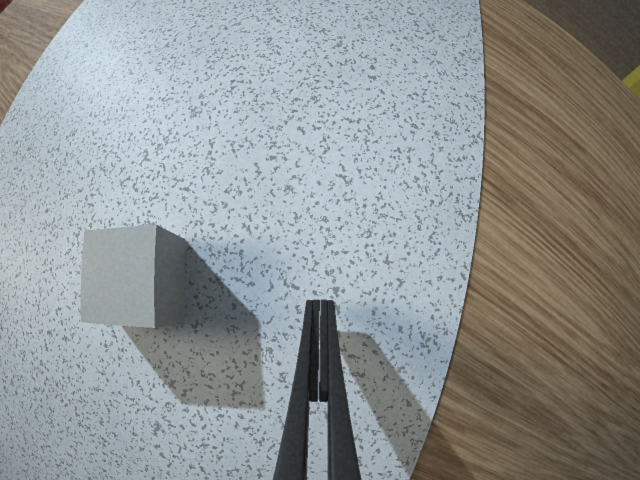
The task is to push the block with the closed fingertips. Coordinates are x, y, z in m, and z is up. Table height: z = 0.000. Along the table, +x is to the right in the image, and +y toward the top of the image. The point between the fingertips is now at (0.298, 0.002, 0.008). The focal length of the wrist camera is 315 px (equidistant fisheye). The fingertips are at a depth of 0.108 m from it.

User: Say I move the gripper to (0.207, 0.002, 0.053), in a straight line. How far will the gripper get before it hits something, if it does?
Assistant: All the way

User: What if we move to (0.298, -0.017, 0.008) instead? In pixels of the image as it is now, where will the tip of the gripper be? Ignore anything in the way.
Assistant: (320, 359)
